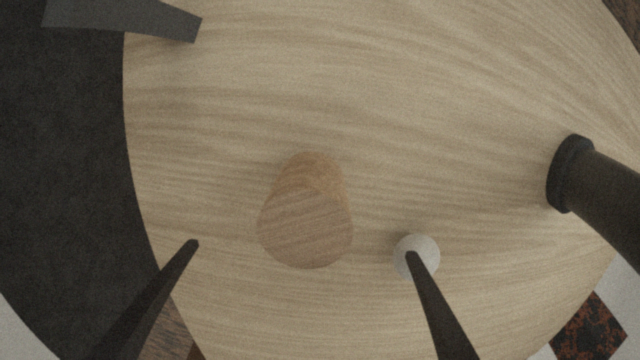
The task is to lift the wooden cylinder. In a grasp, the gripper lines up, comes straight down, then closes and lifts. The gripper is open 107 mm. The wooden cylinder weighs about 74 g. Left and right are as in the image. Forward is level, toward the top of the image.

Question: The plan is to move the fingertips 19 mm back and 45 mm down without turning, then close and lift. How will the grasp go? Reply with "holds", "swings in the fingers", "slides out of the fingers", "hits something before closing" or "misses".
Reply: slides out of the fingers

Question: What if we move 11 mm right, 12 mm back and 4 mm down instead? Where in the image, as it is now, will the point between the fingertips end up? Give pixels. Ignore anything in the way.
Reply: (321, 265)

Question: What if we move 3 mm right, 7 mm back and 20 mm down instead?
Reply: (306, 239)

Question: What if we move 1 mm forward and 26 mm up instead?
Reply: (291, 292)

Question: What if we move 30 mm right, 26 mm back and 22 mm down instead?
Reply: (352, 262)

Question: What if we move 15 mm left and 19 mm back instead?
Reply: (272, 277)

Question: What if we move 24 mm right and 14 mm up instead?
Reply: (349, 273)

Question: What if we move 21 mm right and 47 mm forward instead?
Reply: (346, 158)
